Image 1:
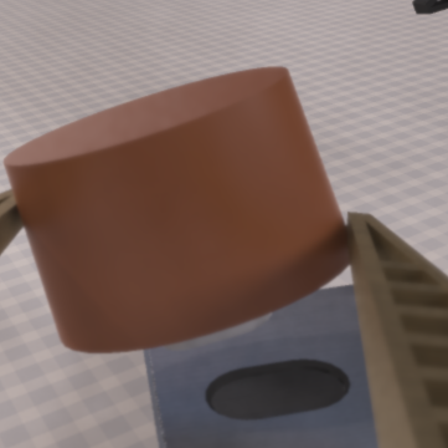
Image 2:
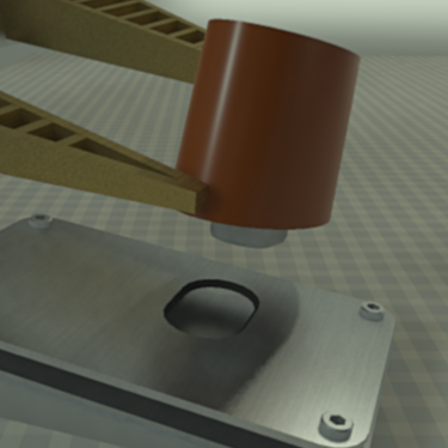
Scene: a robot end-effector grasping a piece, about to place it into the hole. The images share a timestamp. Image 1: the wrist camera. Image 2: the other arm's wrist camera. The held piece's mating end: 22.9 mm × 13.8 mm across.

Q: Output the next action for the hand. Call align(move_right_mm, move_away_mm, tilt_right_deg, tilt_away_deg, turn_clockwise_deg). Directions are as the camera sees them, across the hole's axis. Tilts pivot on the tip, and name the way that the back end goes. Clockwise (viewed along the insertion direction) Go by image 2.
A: align(-5.4, -8.8, -3, -11, -7)
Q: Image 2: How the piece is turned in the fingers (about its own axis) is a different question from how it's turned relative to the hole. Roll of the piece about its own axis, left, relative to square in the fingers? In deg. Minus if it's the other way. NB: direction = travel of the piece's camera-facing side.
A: -8
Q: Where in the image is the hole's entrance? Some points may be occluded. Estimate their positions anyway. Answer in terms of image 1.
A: (277, 387)
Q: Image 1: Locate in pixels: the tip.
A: (215, 323)
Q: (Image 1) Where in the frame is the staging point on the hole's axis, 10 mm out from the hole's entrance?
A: (273, 339)
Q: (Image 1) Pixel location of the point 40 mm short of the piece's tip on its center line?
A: (146, 122)
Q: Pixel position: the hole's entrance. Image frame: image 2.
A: (213, 306)
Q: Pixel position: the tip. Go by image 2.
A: (248, 237)
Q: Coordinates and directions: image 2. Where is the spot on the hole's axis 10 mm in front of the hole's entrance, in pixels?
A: (218, 265)
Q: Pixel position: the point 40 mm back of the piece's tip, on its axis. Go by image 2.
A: (287, 49)
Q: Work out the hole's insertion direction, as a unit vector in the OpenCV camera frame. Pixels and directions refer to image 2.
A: [-0.13, 0.89, 0.45]
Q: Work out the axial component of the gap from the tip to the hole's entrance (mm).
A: 14 mm
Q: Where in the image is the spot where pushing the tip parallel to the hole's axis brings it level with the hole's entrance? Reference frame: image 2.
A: (239, 291)
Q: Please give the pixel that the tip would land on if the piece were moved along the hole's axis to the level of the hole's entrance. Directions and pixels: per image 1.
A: (222, 388)
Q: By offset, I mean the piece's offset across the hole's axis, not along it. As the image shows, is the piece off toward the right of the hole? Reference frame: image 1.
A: No
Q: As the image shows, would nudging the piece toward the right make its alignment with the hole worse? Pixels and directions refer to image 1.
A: No
